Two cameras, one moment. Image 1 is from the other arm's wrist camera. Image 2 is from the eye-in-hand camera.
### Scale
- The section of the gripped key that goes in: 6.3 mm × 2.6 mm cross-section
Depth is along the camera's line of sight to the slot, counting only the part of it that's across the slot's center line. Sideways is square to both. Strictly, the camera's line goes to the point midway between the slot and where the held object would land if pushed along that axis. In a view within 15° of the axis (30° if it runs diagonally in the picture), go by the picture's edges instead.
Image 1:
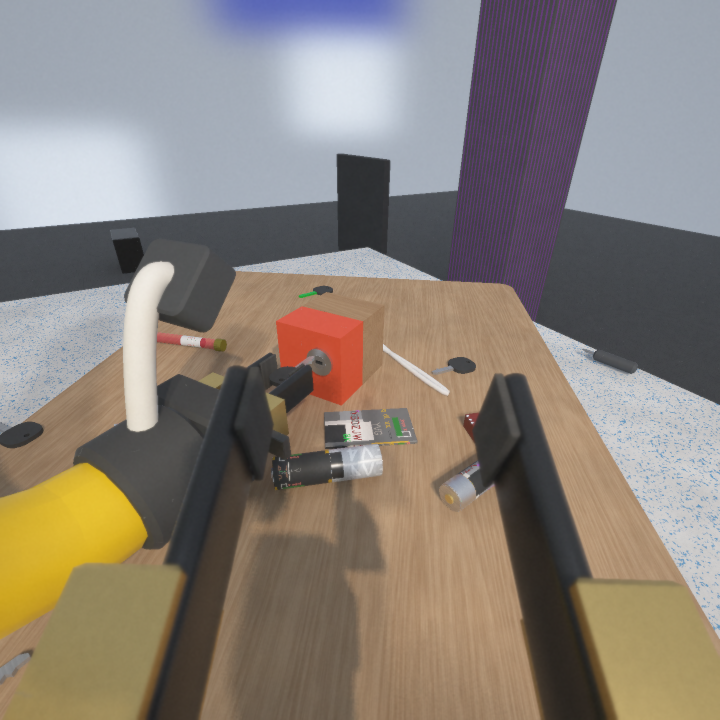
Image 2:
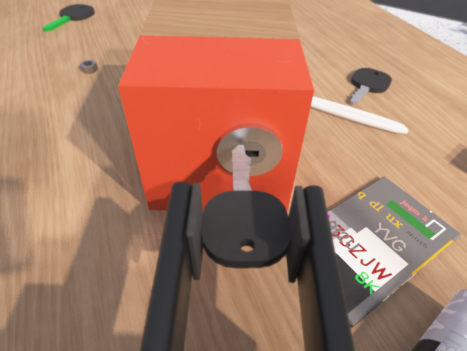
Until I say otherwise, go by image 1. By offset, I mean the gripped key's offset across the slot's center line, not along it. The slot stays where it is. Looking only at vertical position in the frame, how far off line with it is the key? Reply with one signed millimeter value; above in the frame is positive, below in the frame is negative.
+5.7 mm
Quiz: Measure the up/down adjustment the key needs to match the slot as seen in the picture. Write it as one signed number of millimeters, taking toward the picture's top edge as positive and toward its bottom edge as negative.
-5.7 mm
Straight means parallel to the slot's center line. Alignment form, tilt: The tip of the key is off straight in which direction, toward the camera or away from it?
The tip is off straight by 2° away from the camera.
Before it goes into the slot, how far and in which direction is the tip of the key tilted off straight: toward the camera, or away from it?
2° away from the camera
